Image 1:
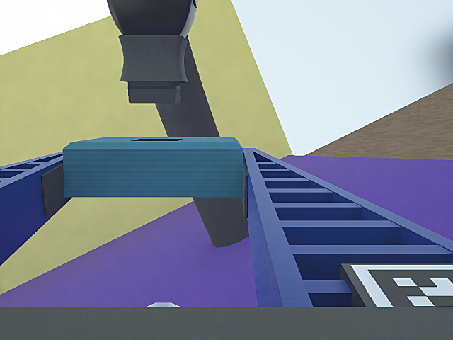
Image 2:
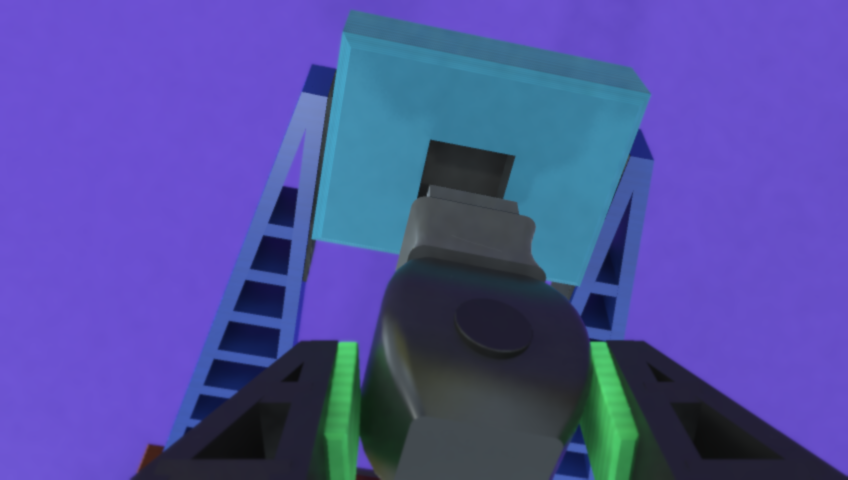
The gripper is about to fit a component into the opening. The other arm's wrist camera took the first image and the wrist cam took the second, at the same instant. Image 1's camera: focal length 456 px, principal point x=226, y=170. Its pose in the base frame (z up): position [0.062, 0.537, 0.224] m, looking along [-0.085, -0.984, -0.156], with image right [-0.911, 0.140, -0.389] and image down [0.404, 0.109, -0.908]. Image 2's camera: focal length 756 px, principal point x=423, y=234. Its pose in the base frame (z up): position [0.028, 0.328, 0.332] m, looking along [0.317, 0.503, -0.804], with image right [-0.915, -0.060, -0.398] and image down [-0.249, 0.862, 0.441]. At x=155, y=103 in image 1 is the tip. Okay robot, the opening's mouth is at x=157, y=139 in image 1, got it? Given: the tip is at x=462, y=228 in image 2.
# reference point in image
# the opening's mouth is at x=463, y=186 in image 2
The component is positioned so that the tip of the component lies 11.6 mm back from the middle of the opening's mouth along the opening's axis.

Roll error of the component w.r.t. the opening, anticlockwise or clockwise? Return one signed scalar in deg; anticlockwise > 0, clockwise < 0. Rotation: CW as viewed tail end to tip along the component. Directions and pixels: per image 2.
-1
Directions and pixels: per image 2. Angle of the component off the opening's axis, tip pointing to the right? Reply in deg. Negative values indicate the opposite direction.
1
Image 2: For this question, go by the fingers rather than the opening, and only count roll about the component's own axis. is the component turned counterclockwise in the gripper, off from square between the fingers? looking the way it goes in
no
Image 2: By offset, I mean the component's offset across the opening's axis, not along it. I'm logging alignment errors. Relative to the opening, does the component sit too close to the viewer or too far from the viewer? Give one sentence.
It sits too far from the viewer.
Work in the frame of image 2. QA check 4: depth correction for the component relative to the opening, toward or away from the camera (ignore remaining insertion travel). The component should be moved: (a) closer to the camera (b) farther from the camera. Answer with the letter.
a
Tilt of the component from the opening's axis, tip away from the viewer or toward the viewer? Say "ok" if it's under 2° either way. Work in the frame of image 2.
toward
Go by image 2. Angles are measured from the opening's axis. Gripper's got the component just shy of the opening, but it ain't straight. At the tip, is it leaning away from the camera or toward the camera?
Toward
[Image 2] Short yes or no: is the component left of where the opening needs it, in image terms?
Yes
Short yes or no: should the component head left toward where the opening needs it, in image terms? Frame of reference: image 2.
No
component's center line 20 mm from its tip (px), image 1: x=154, y=38
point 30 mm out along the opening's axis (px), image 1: x=156, y=45
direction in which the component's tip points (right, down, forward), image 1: [0.00, 0.99, 0.16]
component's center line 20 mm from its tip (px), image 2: x=466, y=303
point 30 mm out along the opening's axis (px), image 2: x=471, y=281
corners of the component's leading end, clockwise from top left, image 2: x=431, y=184, x=513, y=201, x=491, y=268, x=413, y=253
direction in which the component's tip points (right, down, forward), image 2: [0.01, -0.54, 0.84]
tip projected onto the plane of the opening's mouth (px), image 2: x=460, y=195
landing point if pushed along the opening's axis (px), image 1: x=156, y=140
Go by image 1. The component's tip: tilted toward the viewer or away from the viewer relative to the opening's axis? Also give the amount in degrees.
3° away
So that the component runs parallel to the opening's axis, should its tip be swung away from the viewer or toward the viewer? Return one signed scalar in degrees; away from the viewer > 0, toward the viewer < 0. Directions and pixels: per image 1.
-3
